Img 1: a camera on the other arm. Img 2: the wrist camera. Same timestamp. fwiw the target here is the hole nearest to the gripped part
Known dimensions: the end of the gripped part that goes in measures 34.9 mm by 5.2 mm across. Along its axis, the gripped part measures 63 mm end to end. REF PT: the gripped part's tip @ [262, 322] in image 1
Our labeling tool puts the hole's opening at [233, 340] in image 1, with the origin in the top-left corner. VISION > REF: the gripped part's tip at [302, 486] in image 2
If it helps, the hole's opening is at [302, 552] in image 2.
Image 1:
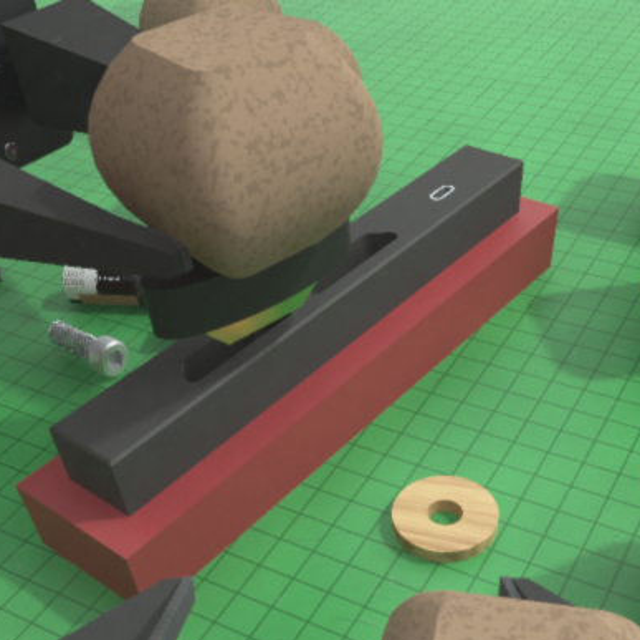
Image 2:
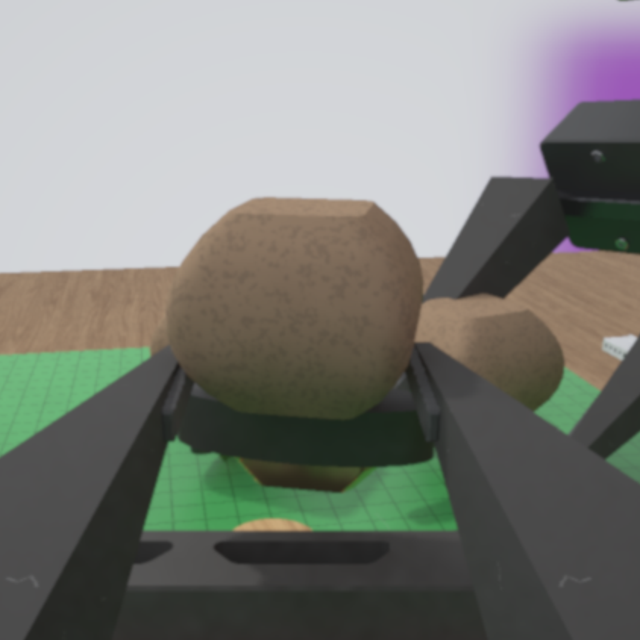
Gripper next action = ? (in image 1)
Twist the gripped part 10° counterclockwise, as seen from its rear end. Move the gripped part 7.9 mm left and 8.8 mm farther from the camera. Then push it straight in.
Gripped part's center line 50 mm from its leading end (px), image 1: [230, 108]
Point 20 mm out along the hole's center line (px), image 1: [221, 270]
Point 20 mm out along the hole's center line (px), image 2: [302, 468]
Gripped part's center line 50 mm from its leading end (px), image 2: [304, 269]
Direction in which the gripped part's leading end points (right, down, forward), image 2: [-0.01, 0.95, 0.31]
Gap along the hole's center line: 9.8 mm
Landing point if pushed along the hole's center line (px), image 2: [302, 524]
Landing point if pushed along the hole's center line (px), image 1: [267, 355]
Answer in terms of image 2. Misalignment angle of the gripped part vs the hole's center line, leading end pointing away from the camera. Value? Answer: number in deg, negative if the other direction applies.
0
